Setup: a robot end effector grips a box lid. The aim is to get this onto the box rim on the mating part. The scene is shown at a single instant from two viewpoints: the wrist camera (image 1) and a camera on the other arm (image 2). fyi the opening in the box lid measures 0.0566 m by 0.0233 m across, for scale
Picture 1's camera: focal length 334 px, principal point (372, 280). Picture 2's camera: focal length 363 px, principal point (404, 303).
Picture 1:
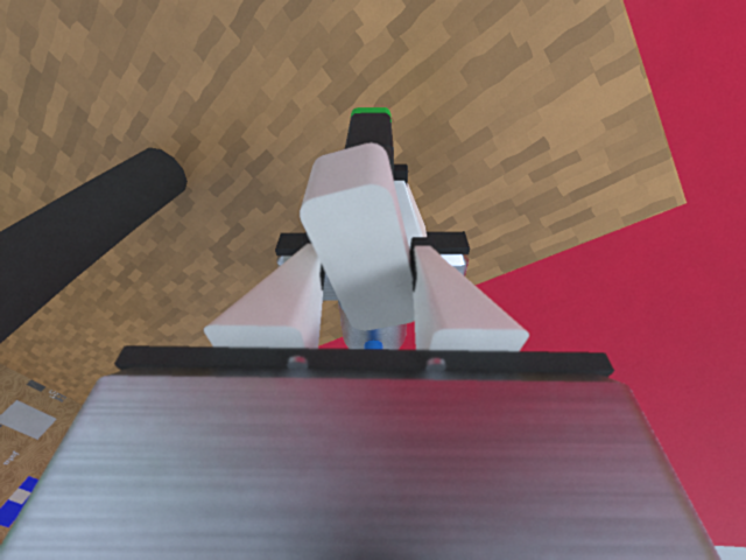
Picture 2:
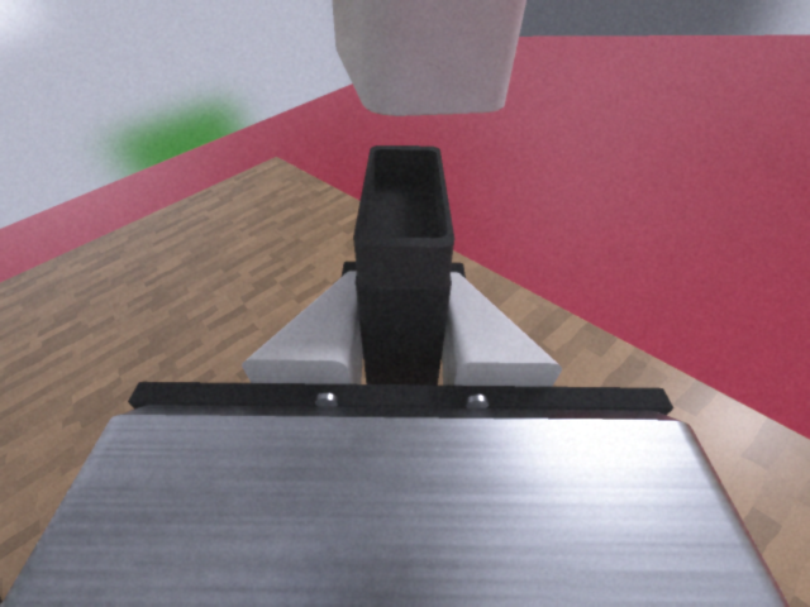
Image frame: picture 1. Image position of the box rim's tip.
(369, 213)
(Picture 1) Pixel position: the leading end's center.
(367, 221)
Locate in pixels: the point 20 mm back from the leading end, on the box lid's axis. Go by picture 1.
(367, 250)
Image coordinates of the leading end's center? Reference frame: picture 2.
(405, 72)
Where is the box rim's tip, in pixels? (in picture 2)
(404, 185)
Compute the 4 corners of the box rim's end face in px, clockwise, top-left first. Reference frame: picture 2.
(370, 144), (439, 146), (456, 247), (351, 245)
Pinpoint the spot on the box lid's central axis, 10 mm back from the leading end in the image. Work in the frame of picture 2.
(407, 20)
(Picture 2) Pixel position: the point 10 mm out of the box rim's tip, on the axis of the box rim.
(405, 147)
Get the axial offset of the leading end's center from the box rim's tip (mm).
23.9
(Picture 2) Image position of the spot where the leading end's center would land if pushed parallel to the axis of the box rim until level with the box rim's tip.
(404, 168)
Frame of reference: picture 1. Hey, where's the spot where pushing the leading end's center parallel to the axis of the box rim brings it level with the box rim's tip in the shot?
(368, 193)
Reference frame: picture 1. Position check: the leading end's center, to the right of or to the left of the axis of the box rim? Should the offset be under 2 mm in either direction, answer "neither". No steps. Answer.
neither
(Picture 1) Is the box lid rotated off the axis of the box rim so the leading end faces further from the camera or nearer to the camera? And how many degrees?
0°
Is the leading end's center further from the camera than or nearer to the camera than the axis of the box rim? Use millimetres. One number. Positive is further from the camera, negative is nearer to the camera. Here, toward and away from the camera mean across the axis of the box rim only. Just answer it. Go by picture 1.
-10.4
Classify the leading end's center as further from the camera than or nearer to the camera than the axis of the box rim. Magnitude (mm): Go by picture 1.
10.4 mm nearer
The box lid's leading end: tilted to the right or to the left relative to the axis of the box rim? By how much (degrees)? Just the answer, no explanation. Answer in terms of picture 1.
1° left
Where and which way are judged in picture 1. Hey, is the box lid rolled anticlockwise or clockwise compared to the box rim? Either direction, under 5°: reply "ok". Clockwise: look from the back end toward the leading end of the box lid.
anticlockwise
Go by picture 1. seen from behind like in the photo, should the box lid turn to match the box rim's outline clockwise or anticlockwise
clockwise
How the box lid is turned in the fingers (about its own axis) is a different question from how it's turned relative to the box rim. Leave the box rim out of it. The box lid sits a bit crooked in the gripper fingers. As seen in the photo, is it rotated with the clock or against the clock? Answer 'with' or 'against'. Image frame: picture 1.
against
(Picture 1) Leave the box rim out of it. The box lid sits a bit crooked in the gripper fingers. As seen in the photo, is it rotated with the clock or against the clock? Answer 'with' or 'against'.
against
